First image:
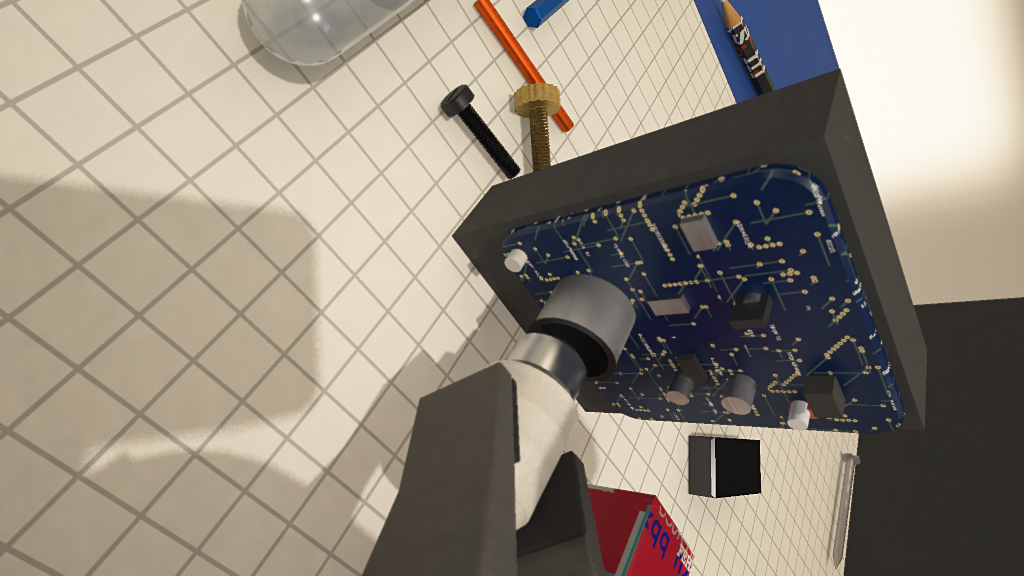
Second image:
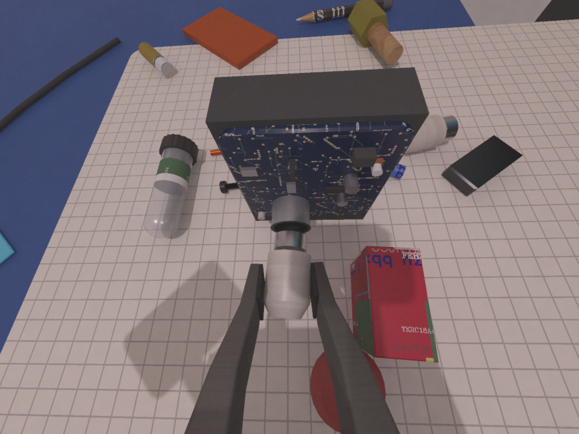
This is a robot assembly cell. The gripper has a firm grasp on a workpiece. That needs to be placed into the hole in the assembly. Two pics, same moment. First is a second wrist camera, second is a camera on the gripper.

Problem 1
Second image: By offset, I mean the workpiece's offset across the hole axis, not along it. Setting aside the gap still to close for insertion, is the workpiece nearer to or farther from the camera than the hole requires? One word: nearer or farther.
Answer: farther

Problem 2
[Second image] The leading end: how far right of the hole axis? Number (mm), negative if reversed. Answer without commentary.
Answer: 0.3

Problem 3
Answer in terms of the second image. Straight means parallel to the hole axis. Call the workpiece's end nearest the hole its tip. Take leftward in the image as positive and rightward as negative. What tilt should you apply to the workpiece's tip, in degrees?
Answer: 3°

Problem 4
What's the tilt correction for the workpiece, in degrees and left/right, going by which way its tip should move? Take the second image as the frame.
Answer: 3° left
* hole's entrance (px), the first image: [570, 350]
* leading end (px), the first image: [555, 353]
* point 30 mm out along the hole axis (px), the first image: [513, 460]
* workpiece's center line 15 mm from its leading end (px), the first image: [527, 400]
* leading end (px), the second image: [291, 232]
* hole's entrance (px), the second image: [290, 228]
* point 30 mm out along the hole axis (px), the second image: [290, 284]
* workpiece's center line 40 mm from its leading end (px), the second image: [286, 306]
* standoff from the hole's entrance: 0.6 mm
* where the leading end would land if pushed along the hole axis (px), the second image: [291, 231]
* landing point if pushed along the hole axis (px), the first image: [556, 351]
